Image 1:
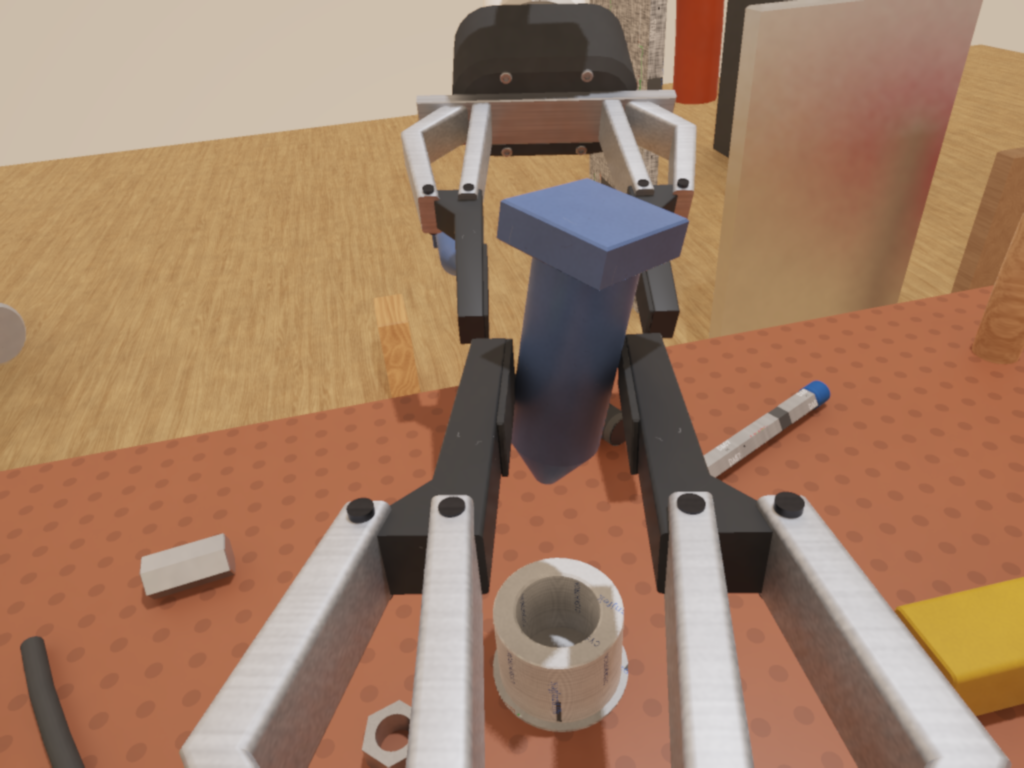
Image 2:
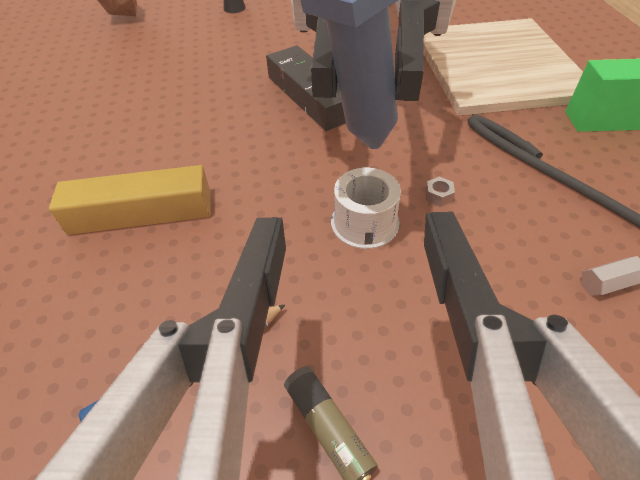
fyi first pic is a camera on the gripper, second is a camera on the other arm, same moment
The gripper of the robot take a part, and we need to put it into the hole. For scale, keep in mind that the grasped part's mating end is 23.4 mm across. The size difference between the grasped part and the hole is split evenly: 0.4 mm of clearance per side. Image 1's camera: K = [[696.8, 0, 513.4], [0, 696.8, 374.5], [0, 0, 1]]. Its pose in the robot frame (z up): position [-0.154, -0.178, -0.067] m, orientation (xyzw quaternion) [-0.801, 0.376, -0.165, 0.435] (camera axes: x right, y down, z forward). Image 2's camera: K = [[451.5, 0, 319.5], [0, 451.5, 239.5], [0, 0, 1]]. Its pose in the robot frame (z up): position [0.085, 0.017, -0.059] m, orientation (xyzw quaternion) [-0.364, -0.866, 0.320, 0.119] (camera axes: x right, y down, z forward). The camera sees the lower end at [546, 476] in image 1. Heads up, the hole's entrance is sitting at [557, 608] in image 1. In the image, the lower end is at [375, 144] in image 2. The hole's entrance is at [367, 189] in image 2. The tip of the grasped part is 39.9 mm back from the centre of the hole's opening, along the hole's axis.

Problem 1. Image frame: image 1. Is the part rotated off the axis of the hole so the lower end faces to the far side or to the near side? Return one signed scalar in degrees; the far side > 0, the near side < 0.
0
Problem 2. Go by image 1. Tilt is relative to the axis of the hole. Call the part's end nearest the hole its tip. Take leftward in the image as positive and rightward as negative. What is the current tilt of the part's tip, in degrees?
10°
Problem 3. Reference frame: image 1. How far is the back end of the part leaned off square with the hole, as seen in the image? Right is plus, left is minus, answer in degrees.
10°
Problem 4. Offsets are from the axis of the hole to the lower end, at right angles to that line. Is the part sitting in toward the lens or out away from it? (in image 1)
out
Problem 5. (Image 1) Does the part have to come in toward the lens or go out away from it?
in
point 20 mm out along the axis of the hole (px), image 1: [555, 561]
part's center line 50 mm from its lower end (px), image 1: [577, 311]
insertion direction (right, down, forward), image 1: [0.06, 0.82, 0.57]
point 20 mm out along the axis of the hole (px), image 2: [369, 161]
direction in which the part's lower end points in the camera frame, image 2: [0.20, 0.63, 0.75]
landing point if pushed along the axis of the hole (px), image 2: [370, 204]
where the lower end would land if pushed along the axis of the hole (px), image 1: [551, 575]
